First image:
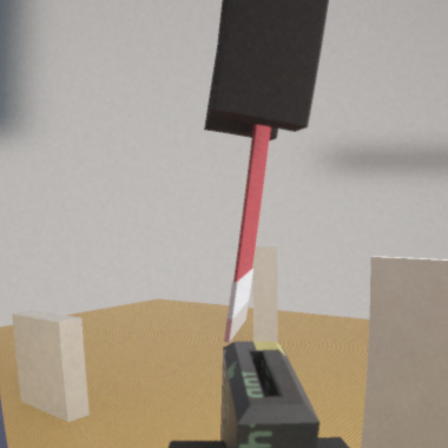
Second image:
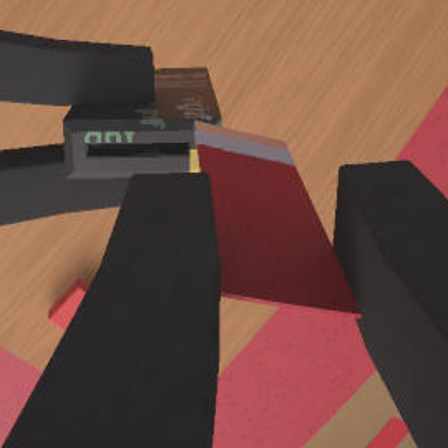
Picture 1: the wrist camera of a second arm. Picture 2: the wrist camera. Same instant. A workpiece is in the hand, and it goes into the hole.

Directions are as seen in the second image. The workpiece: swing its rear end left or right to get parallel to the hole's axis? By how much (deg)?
1 degree left
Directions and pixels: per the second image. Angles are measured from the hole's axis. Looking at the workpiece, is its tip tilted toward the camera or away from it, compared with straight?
toward
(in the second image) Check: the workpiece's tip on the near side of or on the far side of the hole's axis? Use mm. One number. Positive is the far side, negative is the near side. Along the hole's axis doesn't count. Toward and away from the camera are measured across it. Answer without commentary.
-1.5
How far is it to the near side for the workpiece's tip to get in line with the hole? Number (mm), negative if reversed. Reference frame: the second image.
-1.5
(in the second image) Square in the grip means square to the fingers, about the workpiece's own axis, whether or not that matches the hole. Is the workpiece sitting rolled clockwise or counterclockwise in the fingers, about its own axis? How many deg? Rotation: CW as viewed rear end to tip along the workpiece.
17 degrees clockwise
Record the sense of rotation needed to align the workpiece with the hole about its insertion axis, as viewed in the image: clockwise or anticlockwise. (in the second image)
anticlockwise
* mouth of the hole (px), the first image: (263,370)
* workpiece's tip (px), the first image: (235,329)
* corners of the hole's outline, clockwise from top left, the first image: (249,349), (262,349), (280,395), (264,396)
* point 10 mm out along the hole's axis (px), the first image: (266,304)
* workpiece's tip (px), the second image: (239,133)
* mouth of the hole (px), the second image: (137,149)
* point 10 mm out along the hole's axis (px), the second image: (134,168)
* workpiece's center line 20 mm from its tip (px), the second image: (255,184)
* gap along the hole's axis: 0.6 mm
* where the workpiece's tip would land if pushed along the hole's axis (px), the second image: (239,132)
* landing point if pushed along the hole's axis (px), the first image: (235,332)
